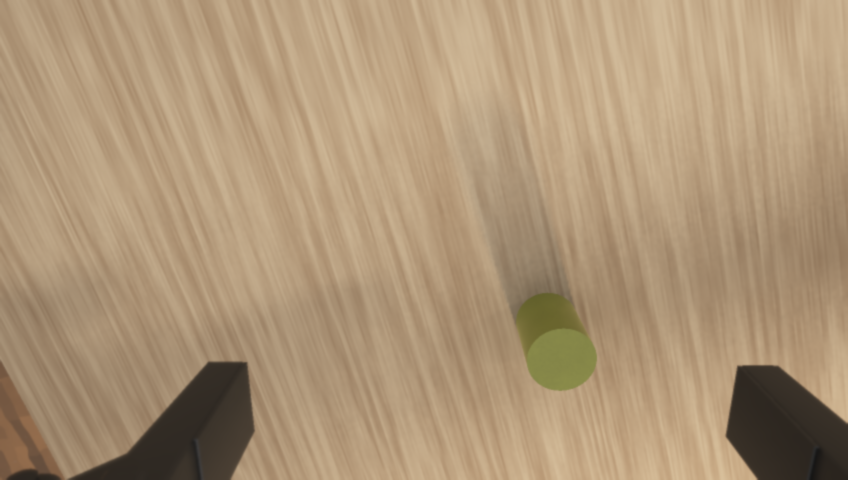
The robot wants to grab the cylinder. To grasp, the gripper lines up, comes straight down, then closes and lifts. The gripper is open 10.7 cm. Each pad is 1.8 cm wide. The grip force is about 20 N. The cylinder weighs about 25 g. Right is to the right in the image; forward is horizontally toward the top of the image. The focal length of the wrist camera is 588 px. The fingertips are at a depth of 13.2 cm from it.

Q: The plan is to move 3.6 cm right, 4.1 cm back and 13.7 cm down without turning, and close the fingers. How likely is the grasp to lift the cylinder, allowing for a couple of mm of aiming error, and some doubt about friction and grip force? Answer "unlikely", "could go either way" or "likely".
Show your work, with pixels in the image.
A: Open fingertips: (426, 313) and (658, 314)
Their height above the table: 1.6 cm
Way in: clear.
The fingers overlap it by 2.4 cm from their tips.
Width at the pads: 2.9 cm
Once gripped, the pads press on it about 10° from head-on.
Weight: about 25 g
Center of mass: (553, 339), 1.0 cm horizontally from the middle of where it's gripped
The pads can hold that.
Answer: likely

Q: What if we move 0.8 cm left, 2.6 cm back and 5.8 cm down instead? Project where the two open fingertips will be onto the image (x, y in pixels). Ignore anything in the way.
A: (288, 370) and (612, 372)

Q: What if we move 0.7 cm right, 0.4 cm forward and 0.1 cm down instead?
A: (279, 379) and (761, 383)

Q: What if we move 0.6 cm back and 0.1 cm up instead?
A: (250, 424) and (726, 429)

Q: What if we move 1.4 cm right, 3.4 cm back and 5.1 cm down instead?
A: (350, 402) and (682, 405)

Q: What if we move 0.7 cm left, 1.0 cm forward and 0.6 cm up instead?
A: (206, 369) and (719, 373)

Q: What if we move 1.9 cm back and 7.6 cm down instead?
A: (321, 325) and (622, 326)
